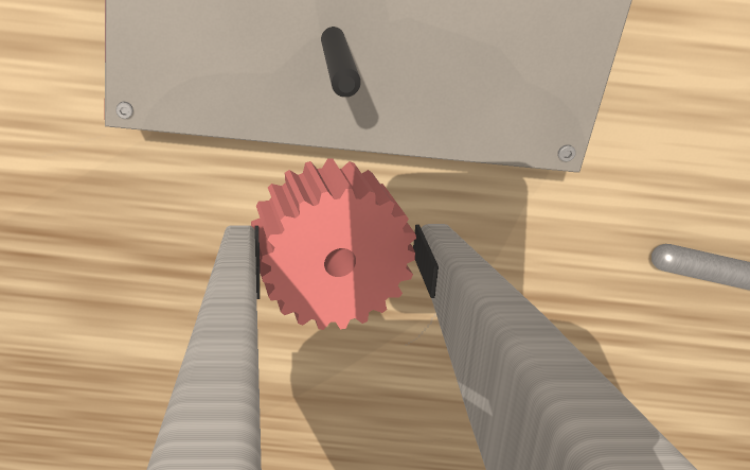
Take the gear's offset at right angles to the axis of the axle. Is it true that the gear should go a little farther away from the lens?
No
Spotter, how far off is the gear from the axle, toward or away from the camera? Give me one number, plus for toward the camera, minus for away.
-28 mm
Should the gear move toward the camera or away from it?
toward
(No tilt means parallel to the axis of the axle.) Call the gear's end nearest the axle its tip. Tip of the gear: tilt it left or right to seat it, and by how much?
Right by 9°
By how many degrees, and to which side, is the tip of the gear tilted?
9° to the left
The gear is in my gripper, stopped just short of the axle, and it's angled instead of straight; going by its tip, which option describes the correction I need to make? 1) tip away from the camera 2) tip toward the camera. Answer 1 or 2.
1
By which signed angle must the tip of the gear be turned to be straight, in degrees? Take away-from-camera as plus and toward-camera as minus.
+3°
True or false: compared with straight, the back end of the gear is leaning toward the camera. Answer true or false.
false
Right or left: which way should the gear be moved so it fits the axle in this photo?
right
